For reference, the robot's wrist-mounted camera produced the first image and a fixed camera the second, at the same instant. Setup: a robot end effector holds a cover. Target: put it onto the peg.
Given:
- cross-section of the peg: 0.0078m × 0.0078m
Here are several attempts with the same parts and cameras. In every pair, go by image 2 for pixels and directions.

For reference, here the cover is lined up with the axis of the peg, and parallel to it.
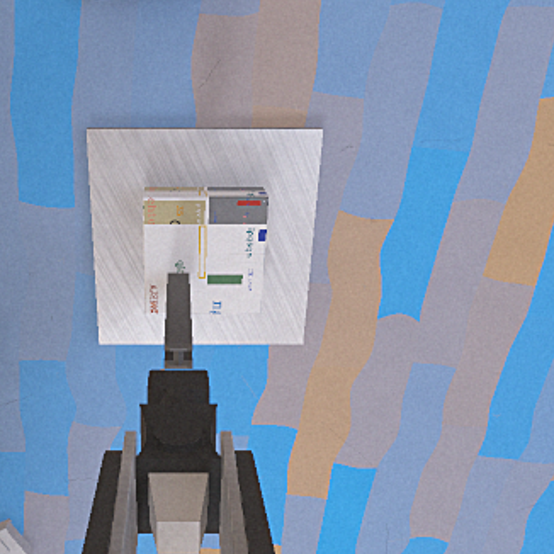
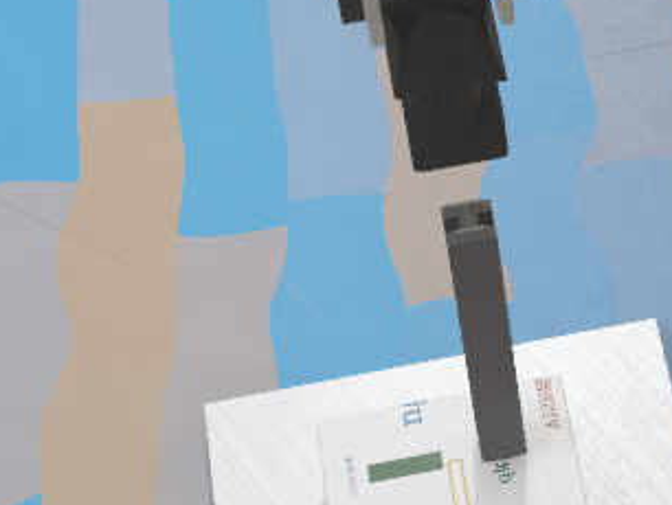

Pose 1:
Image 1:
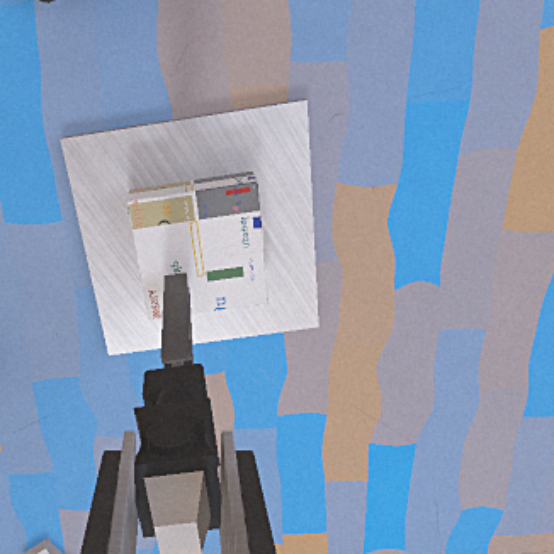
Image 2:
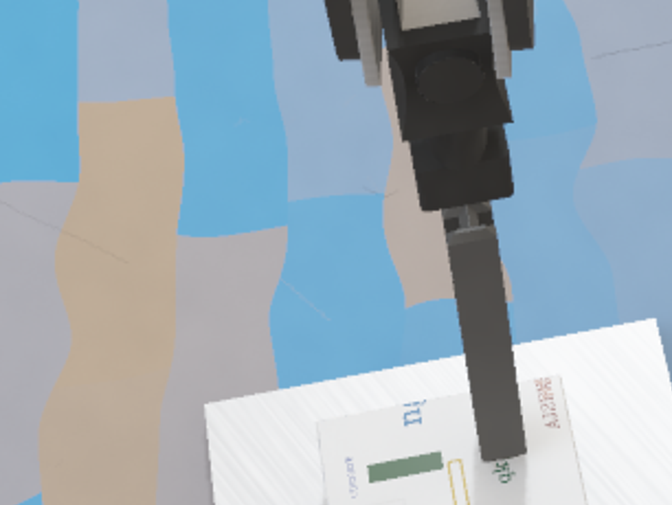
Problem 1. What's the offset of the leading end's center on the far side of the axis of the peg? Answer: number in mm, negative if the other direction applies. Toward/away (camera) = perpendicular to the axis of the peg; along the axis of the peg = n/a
-0.2
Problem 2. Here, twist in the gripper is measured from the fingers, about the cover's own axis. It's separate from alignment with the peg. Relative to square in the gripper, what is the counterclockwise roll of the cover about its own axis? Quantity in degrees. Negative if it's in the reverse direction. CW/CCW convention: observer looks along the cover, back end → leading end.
8
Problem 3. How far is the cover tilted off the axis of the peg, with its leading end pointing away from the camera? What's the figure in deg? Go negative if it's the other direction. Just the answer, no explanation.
0
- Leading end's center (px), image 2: (461, 170)
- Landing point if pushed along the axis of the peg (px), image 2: (468, 217)
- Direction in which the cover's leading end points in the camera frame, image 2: [0.00, 0.69, 0.73]
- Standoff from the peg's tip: 11.4 mm
